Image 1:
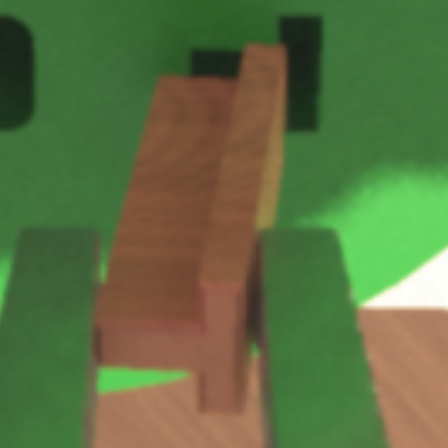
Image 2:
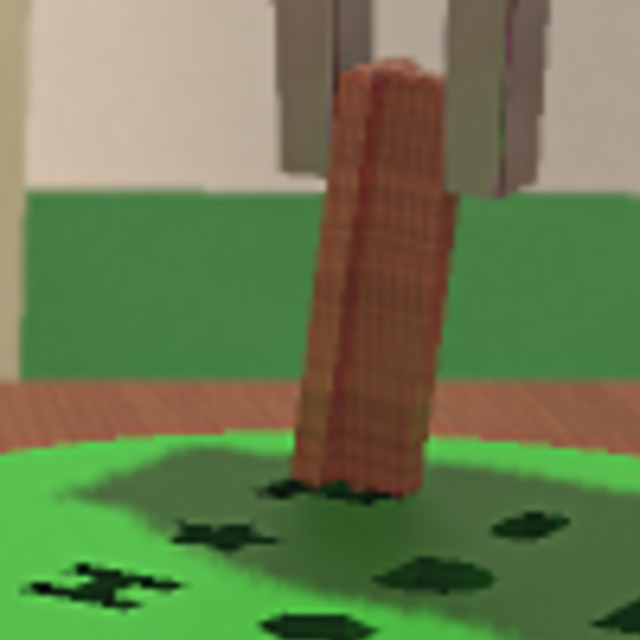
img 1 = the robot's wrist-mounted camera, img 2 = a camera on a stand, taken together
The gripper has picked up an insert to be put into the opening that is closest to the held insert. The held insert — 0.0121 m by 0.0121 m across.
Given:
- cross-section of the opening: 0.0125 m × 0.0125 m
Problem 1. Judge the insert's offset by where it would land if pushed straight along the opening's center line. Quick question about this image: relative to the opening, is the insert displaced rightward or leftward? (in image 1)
It's displaced leftward.

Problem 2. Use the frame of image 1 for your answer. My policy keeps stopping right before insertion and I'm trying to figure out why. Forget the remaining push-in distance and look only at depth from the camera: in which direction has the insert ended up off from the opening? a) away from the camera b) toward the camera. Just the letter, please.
a

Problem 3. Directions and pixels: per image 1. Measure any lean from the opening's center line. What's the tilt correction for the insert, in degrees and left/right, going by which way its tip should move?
5° left

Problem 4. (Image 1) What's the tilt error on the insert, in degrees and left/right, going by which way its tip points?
5° right

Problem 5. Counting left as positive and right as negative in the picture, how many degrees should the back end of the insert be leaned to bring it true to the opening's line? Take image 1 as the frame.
-5°
